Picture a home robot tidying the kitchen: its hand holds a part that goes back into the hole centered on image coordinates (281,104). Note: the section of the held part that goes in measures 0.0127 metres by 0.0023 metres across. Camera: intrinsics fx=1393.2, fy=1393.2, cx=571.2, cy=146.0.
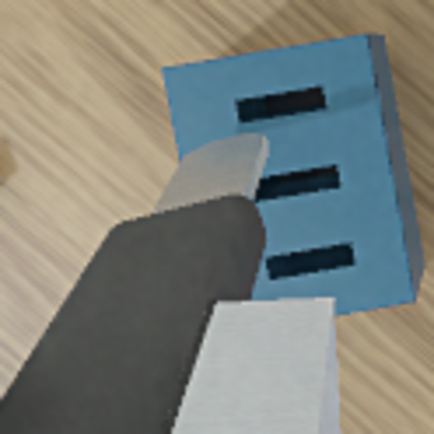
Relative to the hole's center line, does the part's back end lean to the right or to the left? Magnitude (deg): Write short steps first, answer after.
Tip at (232, 140)
50 mm back along its center line: (188, 237)
If it were straight, that would be at (161, 168)
The difference has a component of 24.1 px to the right
At about 8.22 px/mm, that's 24.1 / 8.22 = 2.9 mm
Its back end leans asin(2.9 / 50) = 3° that way, so its tip points to the left
=> right, 3°
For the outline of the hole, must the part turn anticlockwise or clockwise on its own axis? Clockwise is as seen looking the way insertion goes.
clockwise
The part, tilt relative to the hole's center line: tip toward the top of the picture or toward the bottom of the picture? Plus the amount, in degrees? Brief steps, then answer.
Tip at (232, 140)
50 mm back along its center line: (188, 237)
If it were straight, that would be at (161, 168)
The difference has a component of 69.7 px toward the bottom of the picture
At about 8.04 px/mm, that's 69.7 / 8.04 = 8.7 mm
Its back end leans asin(8.7 / 50) = 10° that way, so its tip points toward the top of the picture
=> up, 10°
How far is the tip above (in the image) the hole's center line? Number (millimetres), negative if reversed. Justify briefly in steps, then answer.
Tip at (232, 140), hole at (281, 104)
Gap along the axis ≈ 5.7 mm
Pushed straight in, it lands at (238, 137)
Its miss has a component of 32.8 px toward the bottom of the picture
Scale that way ≈ 6.13 px/mm
Offset = 32.8 / 6.13 = 5.4 mm
=> -5.4
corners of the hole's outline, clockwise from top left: (234, 100), (322, 85), (327, 109), (239, 124)
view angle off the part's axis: 15°
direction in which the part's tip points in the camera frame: [-0.12, -0.25, 0.96]
